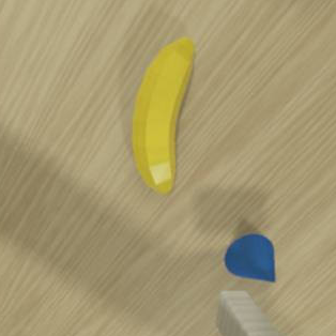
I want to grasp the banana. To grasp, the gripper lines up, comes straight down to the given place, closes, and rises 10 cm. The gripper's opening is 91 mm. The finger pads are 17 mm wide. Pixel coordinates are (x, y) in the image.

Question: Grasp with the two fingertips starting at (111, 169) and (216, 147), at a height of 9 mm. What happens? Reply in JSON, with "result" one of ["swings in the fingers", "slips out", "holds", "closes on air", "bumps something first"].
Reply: {"result": "holds"}
